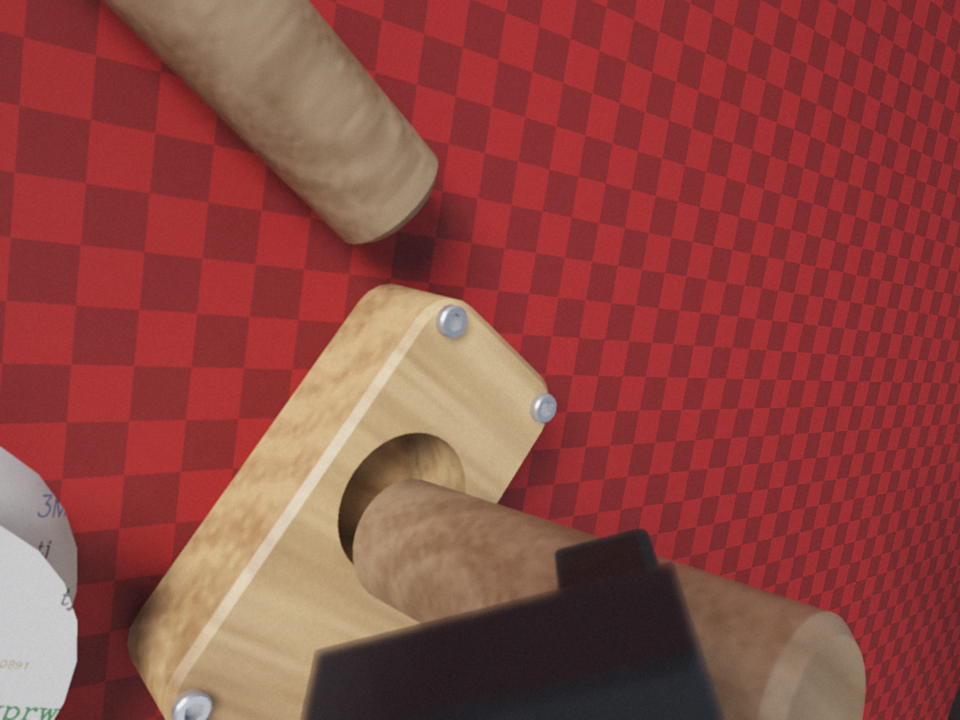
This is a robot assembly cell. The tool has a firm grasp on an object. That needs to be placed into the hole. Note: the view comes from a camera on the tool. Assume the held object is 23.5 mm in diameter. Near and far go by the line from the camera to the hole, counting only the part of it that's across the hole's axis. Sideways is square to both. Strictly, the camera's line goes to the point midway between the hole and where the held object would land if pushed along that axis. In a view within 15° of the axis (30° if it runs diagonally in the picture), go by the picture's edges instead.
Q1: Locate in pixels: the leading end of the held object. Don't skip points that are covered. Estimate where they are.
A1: (400, 537)
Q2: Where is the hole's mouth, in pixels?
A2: (405, 505)
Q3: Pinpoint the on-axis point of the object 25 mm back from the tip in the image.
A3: (485, 574)
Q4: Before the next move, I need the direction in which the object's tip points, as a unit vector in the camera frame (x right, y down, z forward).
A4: [-0.65, -0.08, 0.76]
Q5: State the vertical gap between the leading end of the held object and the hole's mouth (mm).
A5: 1.4
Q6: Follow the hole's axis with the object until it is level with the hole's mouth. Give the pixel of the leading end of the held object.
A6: (396, 535)
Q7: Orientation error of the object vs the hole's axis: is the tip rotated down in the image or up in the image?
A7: down
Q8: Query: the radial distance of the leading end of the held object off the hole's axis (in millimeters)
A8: 6.0
